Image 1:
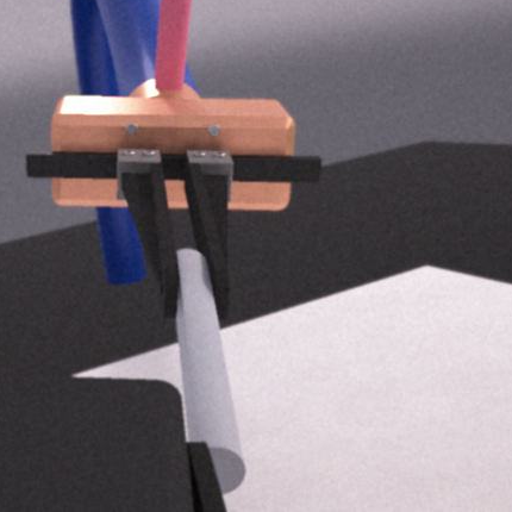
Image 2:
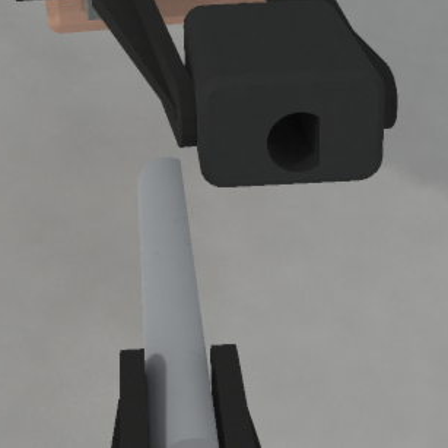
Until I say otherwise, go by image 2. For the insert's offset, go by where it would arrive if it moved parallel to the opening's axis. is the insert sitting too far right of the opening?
no
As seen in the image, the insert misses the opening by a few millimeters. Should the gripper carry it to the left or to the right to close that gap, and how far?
To the right, 29.7 mm
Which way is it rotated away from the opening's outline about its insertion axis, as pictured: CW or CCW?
CCW
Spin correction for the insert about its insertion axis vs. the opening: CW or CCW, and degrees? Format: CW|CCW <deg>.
CW 5
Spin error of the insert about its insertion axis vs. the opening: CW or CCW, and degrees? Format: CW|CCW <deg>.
CCW 5
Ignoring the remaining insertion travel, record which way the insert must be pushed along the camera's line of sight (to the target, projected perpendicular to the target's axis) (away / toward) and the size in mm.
Toward, 2.2 mm
